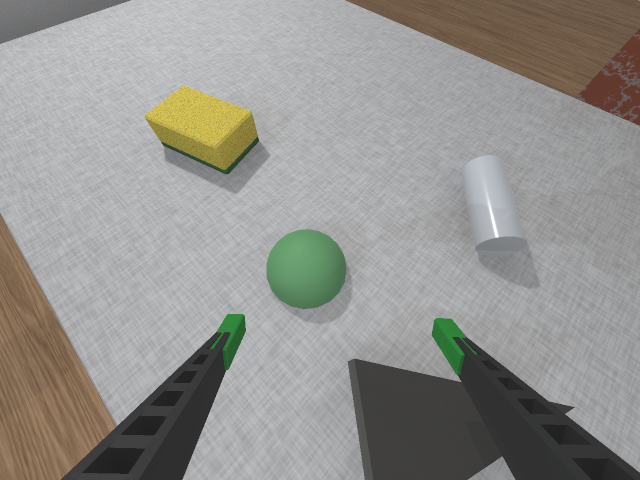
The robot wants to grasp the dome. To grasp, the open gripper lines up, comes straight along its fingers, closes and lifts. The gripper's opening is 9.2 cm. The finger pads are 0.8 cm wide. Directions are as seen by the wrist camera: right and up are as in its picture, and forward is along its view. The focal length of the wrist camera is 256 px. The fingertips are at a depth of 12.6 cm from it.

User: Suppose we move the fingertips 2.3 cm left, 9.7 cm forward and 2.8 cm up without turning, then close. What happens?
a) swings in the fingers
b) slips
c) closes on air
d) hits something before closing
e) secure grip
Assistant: e

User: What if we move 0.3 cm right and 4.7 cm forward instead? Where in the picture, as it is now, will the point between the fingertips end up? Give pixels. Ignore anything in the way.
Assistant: (338, 302)

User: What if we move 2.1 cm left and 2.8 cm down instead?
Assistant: (295, 381)

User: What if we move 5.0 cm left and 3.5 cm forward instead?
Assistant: (254, 306)

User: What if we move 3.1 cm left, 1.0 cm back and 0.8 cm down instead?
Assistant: (272, 350)

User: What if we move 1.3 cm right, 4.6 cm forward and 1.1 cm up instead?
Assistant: (353, 286)

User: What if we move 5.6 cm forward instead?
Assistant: (333, 298)

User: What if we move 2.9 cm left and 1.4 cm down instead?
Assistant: (280, 353)
